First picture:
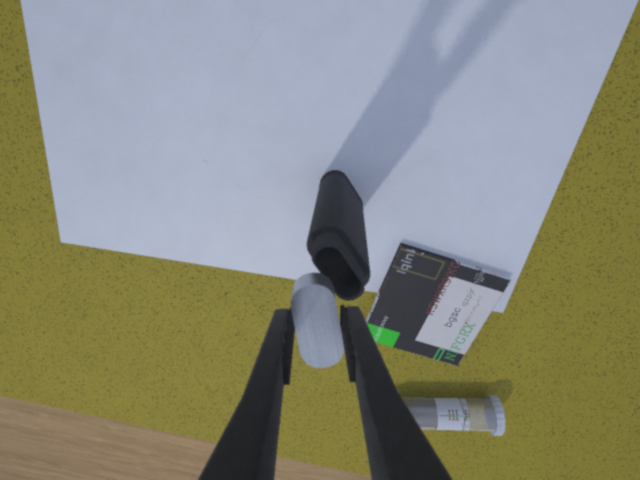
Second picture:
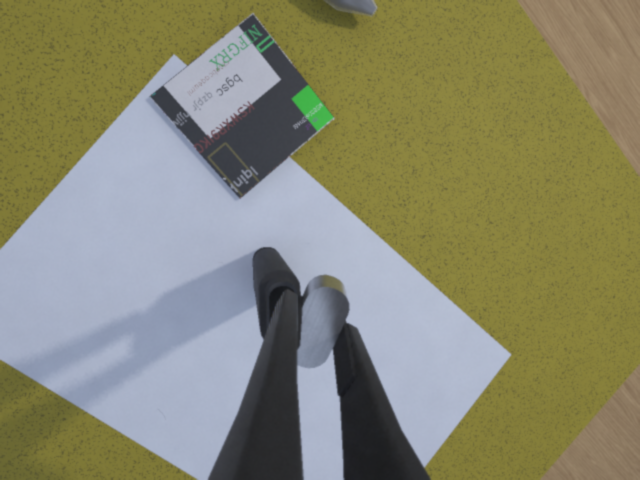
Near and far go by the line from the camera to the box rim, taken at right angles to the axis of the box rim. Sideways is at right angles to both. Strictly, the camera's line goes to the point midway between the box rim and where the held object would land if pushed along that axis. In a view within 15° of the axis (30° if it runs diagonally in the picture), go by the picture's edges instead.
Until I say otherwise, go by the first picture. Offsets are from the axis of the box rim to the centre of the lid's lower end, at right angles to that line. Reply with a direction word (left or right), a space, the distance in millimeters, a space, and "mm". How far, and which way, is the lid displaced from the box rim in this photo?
left 8 mm
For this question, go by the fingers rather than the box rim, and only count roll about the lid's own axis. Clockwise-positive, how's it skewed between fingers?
-8°
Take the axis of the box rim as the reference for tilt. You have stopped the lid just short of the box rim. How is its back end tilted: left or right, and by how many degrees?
Right, 4°
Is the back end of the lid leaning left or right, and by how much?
Right, 4°
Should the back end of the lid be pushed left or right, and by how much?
Left, 4°
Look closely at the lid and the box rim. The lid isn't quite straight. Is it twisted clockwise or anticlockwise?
clockwise
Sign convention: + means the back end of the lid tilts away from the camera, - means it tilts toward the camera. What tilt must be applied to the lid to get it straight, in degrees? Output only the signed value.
+12
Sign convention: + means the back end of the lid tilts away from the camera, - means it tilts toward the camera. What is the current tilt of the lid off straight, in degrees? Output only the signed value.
-12
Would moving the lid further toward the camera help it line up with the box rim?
Yes
